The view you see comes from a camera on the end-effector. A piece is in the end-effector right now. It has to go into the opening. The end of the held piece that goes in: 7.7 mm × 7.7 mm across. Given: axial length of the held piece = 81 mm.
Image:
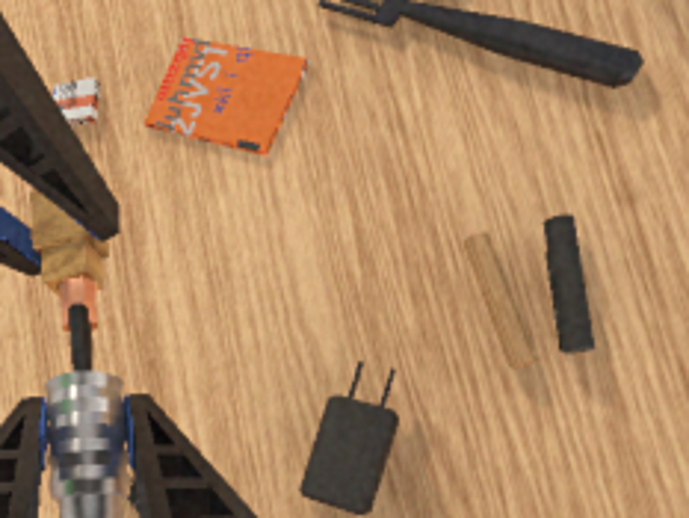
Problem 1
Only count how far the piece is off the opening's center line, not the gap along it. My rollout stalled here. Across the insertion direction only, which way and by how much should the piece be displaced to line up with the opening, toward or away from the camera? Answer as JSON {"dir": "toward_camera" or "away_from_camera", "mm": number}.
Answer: {"dir": "away_from_camera", "mm": 7.4}

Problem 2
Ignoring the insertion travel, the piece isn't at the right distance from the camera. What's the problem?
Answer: It's too close to the camera.

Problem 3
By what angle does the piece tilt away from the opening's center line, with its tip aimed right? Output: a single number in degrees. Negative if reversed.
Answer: 0
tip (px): (77, 284)
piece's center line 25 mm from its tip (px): (84, 391)
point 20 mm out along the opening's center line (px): (78, 366)
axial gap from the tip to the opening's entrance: 0.30 cm
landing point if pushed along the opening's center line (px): (77, 272)
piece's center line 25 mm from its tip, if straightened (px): (84, 391)
